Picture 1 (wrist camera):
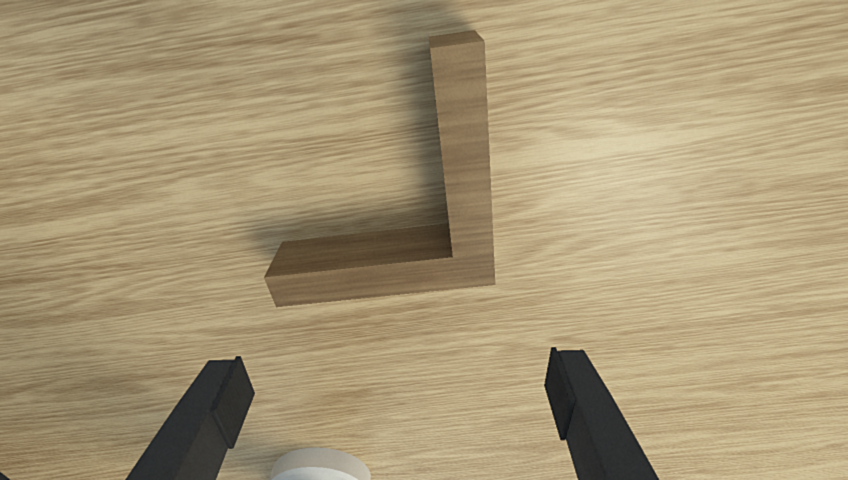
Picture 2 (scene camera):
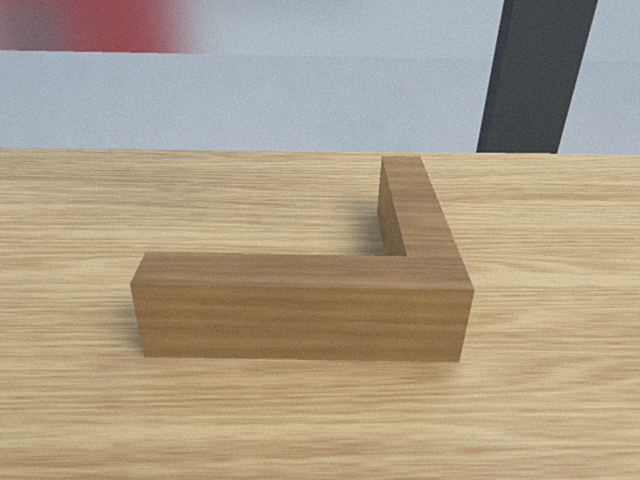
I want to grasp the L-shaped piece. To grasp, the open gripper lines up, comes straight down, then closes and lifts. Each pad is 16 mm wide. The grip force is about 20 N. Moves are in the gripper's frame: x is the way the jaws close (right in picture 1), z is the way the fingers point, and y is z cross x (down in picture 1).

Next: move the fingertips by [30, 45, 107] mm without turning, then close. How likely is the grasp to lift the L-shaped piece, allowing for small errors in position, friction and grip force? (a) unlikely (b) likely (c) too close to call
a
